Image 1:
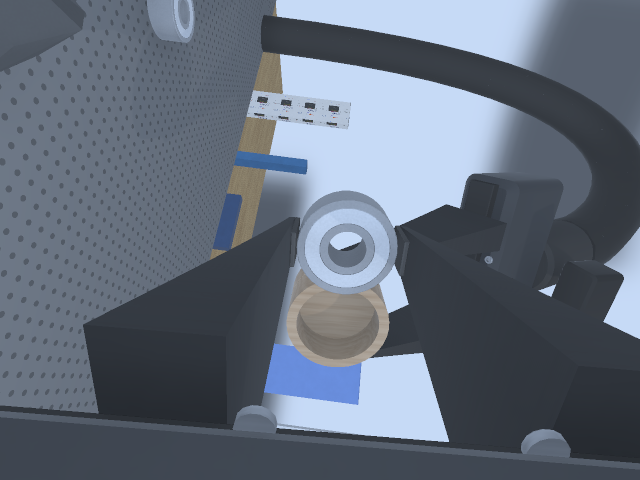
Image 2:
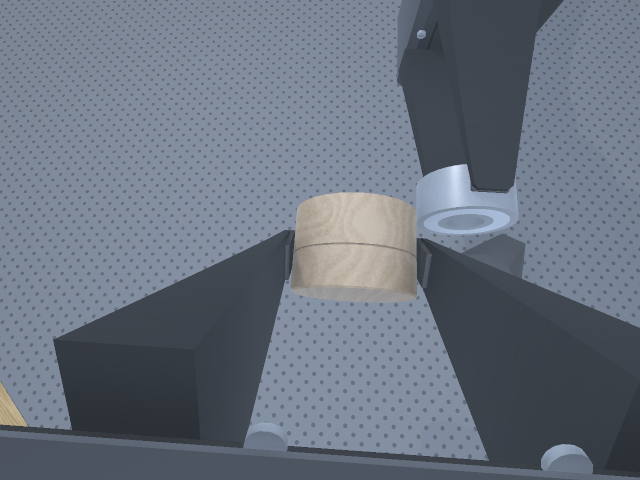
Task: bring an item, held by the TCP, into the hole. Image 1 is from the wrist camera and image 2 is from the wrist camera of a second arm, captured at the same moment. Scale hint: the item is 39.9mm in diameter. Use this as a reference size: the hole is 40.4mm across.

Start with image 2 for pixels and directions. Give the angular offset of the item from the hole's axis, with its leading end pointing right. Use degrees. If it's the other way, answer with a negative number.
0
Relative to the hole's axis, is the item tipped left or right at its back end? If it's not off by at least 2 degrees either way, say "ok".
ok
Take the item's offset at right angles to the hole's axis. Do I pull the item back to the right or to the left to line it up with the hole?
left
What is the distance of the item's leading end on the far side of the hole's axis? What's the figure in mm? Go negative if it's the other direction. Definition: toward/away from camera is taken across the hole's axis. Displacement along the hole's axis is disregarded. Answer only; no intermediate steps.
12.4
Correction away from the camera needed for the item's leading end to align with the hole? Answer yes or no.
no
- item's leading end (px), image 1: (345, 235)
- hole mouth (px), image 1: (337, 325)
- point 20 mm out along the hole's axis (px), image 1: (338, 351)
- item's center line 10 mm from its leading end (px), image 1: (346, 243)
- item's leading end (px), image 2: (465, 222)
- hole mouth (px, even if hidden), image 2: (355, 215)
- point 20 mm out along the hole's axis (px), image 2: (357, 172)
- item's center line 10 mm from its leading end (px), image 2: (464, 200)
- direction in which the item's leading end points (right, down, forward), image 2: [-0.06, 0.96, -0.26]
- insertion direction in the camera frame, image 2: [-0.06, 0.96, -0.26]
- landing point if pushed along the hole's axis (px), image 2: (465, 223)
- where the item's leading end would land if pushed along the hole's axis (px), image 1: (345, 235)
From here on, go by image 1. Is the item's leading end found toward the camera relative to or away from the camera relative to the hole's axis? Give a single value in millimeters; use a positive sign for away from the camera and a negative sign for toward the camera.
-46.4
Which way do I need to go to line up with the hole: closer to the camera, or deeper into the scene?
Deeper into the scene.
